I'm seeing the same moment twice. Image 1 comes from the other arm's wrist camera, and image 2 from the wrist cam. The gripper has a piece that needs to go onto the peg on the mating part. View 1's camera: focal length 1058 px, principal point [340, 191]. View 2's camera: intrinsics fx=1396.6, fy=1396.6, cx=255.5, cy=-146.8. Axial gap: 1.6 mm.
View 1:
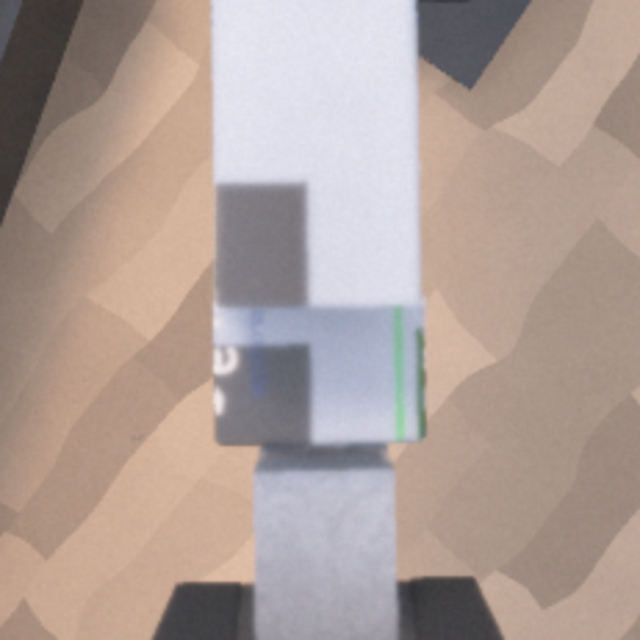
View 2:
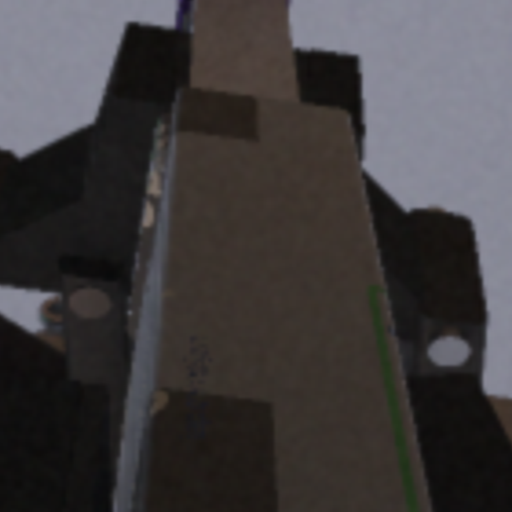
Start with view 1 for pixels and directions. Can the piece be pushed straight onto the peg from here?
Yes. It's lined up and straight, so guide it straight on.
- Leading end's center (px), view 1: [321, 424]
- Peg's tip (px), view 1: [323, 443]
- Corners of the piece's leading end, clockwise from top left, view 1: [231, 409], [410, 405], [428, 443], [213, 447]
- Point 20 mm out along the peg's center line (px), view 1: [319, 205]
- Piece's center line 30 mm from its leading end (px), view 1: [315, 68]
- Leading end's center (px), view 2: [234, 204]
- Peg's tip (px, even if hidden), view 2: [236, 194]
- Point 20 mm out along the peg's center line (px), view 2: [238, 311]
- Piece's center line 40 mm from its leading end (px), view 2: [237, 497]
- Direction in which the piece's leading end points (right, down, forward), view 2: [-0.02, -0.23, 0.97]
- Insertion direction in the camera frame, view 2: [-0.02, -0.23, 0.97]
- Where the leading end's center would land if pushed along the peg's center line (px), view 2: [234, 196]
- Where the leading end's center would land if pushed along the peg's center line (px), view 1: [321, 444]

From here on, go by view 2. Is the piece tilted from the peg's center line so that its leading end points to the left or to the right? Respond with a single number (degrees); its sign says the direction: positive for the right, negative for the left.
0
